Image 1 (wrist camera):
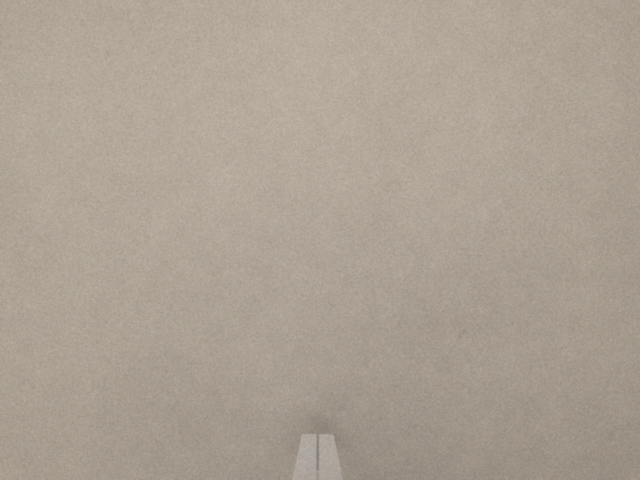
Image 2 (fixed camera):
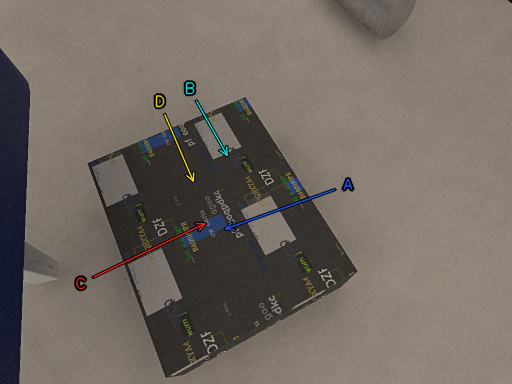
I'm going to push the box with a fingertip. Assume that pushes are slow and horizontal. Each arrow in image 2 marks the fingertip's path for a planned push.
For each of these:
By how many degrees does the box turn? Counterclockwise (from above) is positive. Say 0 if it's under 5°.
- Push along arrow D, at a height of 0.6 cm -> 0
